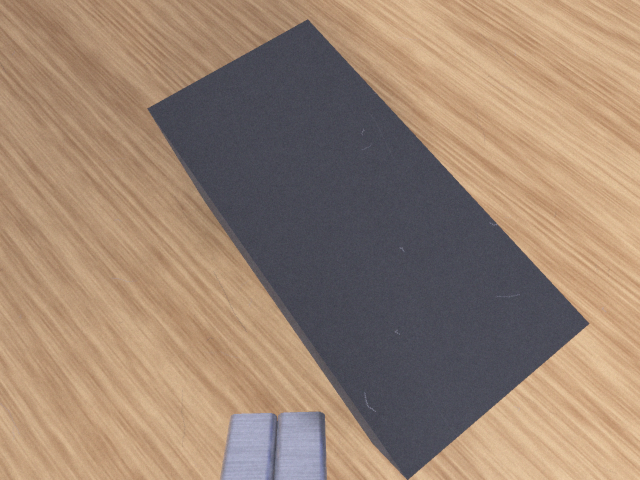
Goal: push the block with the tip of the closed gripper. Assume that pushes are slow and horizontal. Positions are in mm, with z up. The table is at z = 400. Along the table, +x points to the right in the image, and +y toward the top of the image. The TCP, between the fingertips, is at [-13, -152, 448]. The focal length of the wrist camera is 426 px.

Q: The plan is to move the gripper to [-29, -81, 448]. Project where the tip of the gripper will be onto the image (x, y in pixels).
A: [231, 163]

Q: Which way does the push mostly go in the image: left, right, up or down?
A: up

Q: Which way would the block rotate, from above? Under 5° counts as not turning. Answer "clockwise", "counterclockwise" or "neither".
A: clockwise
